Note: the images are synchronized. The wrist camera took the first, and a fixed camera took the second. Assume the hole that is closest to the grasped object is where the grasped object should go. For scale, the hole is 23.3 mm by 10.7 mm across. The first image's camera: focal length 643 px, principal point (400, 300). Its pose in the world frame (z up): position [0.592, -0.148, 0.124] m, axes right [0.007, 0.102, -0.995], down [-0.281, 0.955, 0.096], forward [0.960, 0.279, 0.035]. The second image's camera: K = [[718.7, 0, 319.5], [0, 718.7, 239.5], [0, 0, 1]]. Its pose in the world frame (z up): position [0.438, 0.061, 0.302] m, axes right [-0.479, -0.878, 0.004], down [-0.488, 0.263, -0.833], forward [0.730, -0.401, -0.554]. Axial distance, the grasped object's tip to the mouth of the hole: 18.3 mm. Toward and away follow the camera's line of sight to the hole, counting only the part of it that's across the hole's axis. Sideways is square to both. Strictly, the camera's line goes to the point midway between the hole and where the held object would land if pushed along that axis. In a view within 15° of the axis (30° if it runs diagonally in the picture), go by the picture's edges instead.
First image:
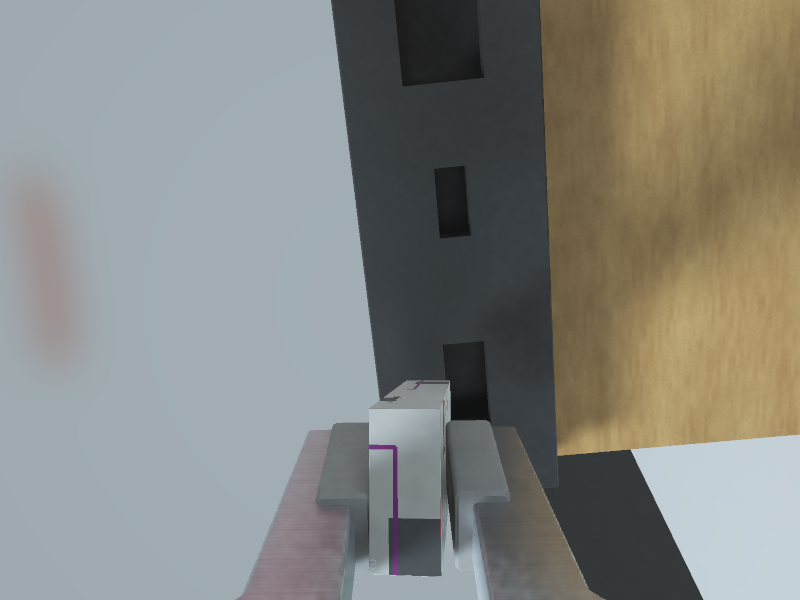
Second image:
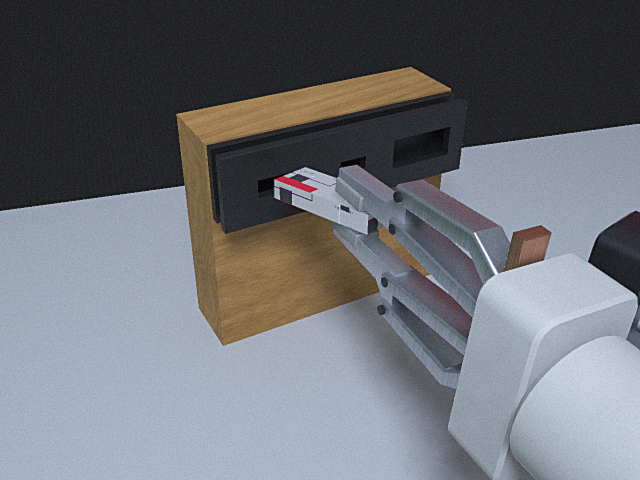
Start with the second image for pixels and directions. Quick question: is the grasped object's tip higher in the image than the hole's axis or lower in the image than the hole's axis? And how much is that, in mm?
higher, 5.1 mm
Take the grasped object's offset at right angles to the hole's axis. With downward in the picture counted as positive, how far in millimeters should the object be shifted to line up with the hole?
+5.1 mm
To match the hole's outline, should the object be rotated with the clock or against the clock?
against
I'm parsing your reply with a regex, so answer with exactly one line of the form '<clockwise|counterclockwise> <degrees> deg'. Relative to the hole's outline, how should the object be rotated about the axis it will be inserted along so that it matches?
counterclockwise 4 deg
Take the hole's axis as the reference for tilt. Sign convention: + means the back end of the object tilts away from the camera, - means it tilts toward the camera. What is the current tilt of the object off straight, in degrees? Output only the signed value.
+10
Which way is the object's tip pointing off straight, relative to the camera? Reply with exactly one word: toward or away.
toward
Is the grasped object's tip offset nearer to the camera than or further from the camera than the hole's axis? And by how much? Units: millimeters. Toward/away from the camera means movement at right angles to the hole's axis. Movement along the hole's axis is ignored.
nearer, 9.5 mm
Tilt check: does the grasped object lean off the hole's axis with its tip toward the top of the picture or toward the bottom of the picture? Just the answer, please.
down
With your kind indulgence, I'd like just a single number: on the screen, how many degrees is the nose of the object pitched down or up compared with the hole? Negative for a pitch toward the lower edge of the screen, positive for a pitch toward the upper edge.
-18°
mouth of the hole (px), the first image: (467, 385)
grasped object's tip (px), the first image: (428, 430)
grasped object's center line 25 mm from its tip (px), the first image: (421, 449)
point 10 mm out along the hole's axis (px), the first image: (471, 403)
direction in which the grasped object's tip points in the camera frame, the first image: [0.10, 0.06, 0.99]
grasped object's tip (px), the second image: (290, 182)
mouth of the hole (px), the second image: (278, 184)
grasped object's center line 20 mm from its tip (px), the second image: (319, 193)
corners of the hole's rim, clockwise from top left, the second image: (257, 180), (297, 170), (297, 188), (258, 198)
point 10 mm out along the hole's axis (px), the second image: (286, 192)
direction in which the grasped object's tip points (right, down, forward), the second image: [-0.75, -0.32, 0.58]
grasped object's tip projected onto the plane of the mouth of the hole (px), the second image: (274, 167)
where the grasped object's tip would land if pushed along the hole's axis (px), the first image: (426, 396)
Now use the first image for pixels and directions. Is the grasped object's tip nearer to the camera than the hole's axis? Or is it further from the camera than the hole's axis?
further
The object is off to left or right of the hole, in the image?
Left
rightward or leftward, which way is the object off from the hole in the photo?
leftward
